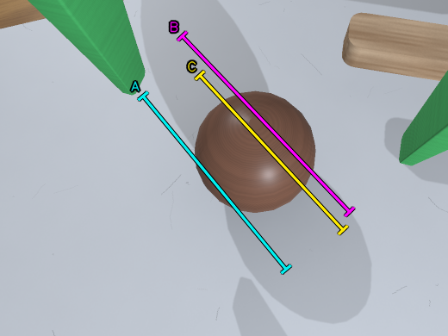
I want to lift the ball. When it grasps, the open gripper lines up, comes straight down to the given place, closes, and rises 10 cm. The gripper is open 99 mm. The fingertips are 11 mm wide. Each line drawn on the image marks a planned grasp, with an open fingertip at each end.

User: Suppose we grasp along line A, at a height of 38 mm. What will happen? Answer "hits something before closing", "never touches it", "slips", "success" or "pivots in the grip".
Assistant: slips
